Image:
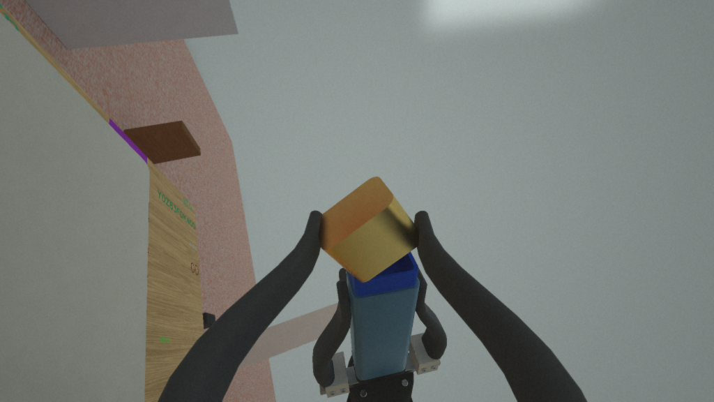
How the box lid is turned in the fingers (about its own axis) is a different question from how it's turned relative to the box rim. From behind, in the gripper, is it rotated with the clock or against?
against
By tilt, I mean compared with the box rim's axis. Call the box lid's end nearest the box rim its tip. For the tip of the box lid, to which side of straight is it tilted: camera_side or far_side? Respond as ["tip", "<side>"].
["tip", "far_side"]
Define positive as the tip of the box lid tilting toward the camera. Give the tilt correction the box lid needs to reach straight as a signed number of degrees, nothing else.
10.0
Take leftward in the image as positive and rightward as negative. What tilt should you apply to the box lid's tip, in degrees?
30.9°
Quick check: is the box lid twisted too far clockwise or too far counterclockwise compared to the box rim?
counterclockwise
